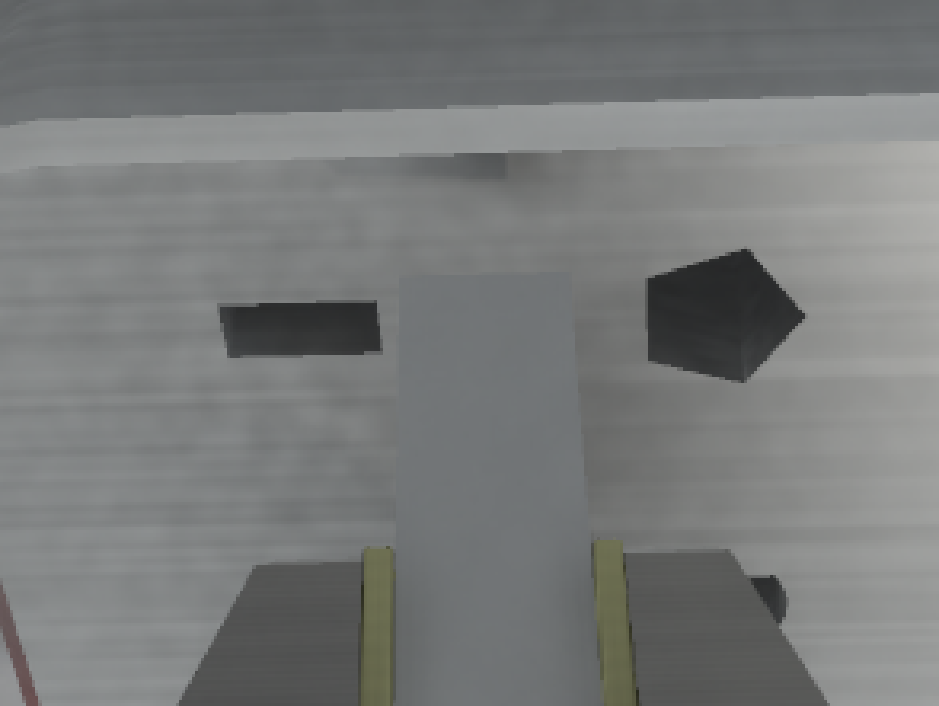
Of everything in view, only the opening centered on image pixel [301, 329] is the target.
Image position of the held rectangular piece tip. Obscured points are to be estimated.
(485, 293)

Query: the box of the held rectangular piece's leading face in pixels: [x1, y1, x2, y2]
[410, 273, 558, 313]

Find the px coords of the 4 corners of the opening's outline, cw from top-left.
(217, 305), (376, 301), (382, 353), (227, 357)

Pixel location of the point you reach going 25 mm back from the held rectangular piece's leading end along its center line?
(497, 668)

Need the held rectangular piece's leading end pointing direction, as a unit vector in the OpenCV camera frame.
[-0.05, -0.72, 0.69]

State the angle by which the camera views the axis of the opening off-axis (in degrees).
37.5°

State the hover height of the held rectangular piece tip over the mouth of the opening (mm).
7.0 mm

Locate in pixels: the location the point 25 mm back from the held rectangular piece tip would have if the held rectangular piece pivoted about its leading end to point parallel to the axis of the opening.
(461, 656)

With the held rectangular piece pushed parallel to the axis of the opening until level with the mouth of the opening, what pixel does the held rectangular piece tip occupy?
(490, 213)

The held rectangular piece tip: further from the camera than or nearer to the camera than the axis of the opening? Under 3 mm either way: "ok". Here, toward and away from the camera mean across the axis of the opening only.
Nearer

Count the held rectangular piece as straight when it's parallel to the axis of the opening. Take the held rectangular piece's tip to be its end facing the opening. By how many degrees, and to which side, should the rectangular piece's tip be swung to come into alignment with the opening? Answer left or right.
3.6 degrees, right

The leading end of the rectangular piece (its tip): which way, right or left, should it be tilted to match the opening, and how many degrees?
Right, 3.6°

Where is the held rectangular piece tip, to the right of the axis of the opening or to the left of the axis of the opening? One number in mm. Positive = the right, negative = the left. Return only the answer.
9.2

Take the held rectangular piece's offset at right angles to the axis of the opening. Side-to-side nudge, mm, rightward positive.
-9.2 mm

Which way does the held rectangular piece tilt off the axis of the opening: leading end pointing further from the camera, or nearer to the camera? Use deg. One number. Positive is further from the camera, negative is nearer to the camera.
-1.3

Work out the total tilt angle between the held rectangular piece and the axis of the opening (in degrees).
3.8°
